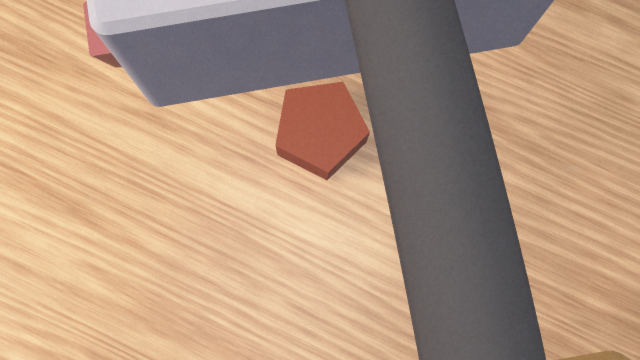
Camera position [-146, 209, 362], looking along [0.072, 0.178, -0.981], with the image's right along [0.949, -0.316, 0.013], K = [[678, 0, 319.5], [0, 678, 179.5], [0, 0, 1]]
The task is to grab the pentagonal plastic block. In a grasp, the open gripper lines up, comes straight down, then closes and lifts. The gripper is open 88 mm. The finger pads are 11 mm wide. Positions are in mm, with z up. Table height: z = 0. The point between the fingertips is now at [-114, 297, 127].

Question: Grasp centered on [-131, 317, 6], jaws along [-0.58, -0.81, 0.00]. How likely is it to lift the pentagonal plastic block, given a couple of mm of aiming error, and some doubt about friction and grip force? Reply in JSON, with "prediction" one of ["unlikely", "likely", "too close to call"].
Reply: {"prediction": "too close to call"}
